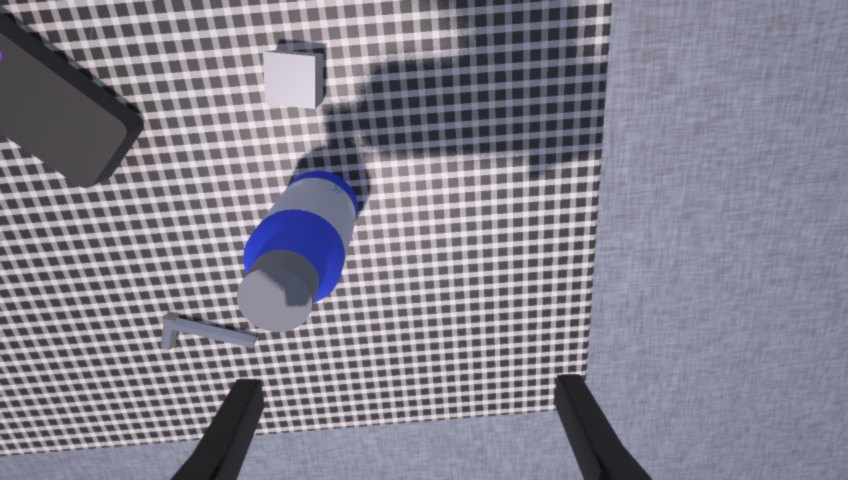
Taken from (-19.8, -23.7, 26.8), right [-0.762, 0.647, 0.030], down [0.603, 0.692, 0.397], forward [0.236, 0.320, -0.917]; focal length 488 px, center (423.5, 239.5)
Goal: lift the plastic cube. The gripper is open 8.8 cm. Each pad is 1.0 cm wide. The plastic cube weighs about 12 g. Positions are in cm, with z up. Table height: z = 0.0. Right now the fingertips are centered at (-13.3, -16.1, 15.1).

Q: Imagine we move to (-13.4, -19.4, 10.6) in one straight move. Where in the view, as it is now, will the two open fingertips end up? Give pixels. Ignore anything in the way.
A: (229, 250) and (472, 249)

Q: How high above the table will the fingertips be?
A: 10.6 cm

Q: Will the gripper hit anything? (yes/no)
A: no

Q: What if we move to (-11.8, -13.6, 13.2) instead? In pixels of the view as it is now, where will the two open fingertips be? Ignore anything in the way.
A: (301, 416) and (546, 412)

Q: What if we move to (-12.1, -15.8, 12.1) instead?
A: (269, 355) and (510, 352)

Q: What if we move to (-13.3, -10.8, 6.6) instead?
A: (390, 338) and (567, 336)

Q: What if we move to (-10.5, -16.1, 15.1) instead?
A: (203, 438) and (484, 433)
